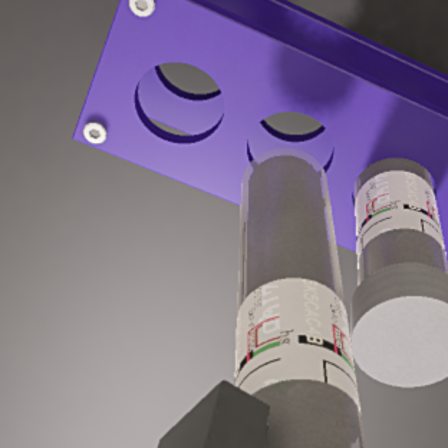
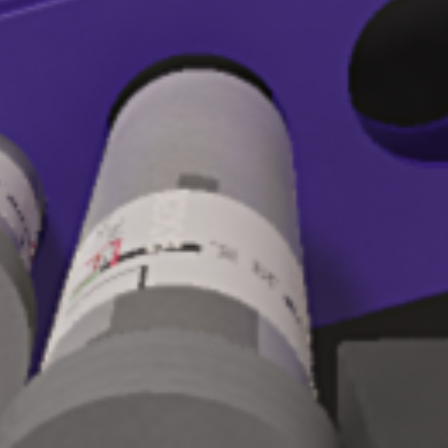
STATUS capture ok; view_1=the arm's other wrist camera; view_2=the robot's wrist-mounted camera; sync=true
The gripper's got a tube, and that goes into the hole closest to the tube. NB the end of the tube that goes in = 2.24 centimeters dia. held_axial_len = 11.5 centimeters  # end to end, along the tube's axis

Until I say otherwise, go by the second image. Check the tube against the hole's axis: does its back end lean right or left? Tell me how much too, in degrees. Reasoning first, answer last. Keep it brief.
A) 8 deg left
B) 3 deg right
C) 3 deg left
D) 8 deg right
Tip at (199, 158)
50 mm back along its center line: (187, 283)
If it were straight, that would be at (214, 252)
The difference has a component of 26.4 px left
At about 10.37 px/mm, that's 26.4 / 10.37 = 2.5 mm
Its back end leans asin(2.5 / 50) = 3° that way, so its tip points right
Final answer: C
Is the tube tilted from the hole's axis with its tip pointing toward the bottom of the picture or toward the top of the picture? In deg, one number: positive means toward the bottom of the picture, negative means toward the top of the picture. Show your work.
Tip at (199, 158)
50 mm back along its center line: (187, 283)
If it were straight, that would be at (214, 252)
The difference has a component of 31.5 px toward the bottom of the picture
At about 10.09 px/mm, that's 31.5 / 10.09 = 3.1 mm
Its back end leans asin(3.1 / 50) = 4° that way, so its tip points toward the top of the picture
Final answer: -4
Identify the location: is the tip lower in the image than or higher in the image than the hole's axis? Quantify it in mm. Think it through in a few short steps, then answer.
Tip at (199, 158), hole at (196, 145)
Gap along the axis ≈ 16.4 mm
Pushed straight in, it lands at (196, 135)
Its miss has a component of 9.5 px toward the top of the picture
Scale that way ≈ 7.62 px/mm
Offset = 9.5 / 7.62 = 1.2 mm
Final answer: Higher, 1.2 mm
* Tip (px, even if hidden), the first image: (284, 184)
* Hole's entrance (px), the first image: (290, 150)
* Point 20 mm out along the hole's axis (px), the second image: (200, 174)
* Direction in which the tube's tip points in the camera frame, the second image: [0.06, -0.25, 0.97]
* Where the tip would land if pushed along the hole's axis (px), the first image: (287, 154)
